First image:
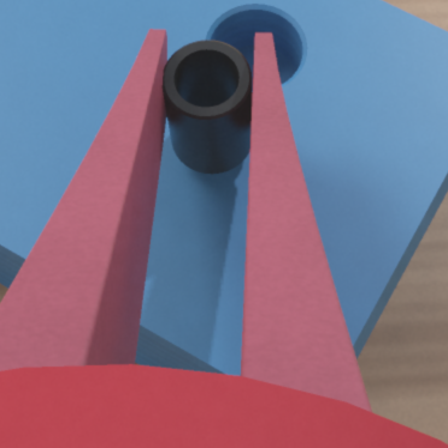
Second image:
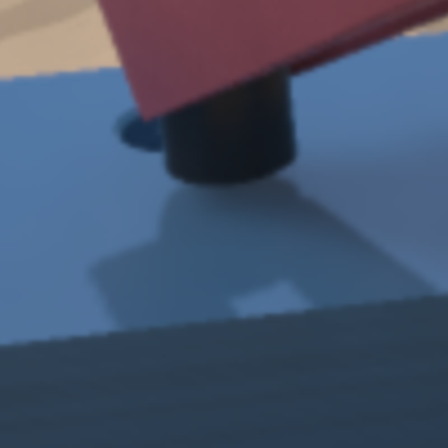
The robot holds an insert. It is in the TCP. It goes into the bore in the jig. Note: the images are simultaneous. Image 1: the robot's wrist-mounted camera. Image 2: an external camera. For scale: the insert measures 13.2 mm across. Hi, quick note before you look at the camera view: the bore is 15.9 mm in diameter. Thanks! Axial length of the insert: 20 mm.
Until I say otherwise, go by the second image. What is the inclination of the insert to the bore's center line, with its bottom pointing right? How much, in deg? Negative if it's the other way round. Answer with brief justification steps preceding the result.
Bottom at [231, 158]
10 mm back along its center line: [220, 64]
If it were straight, that would be at [222, 63]
The difference has a component of 1.9 px left
At about 10.31 px/mm, that's 1.9 / 10.31 = 0.2 mm
Its tail end leans asin(0.2 / 10) = 1° that way, so its bottom points right
Answer: 1

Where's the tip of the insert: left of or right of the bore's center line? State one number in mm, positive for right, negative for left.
3.1

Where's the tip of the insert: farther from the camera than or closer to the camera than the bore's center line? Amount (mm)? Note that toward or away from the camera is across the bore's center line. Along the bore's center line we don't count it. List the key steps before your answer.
The second image: bottom at [231, 158], bore at [196, 121]
The first image: bottom at [212, 135], bore at [255, 47]
Let g be the gap along the axis, d the offset away from the second image's camera, and s the offset to the right in the second image
s ≈ 3.1 mm
In the second image it looks -3.9 mm out along the axis: 0.93 g + 0.36 d = -3.9
In the first image it looks -14.3 mm out along the axis: 0.49 g + 0.76 d - 0.42 s = -14.3
Solving: g = 3.2 mm, d = -19.2 mm
Answer: 19.2 mm closer
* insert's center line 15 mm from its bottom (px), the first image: [208, 93]
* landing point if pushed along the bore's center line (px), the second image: [233, 187]
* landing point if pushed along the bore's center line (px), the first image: [212, 144]

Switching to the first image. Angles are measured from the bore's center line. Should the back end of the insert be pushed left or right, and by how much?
Right, 2°

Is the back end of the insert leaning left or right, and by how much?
Left, 2°
